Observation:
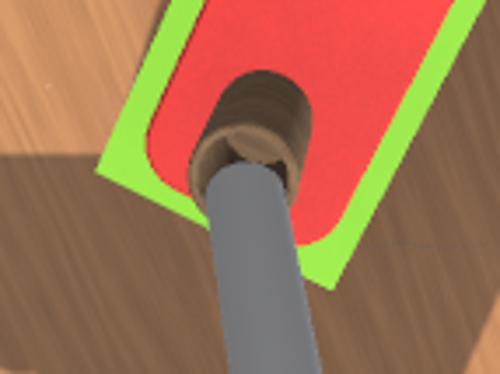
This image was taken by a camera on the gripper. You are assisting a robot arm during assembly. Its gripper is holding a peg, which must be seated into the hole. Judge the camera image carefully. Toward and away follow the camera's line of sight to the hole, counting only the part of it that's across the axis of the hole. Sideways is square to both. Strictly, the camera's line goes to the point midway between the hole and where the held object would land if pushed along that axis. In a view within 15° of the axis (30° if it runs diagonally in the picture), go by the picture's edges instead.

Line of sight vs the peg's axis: 32 deg
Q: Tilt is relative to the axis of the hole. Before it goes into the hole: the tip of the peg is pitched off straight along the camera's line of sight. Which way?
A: Toward the lens
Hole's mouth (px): (242, 179)
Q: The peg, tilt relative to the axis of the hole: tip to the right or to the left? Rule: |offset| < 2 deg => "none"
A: Left
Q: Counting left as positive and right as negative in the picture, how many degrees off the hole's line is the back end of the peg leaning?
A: -15°
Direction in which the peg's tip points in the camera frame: [-0.16, -0.68, 0.71]
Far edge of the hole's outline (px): (228, 221)
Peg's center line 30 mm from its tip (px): (270, 341)
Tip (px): (245, 197)
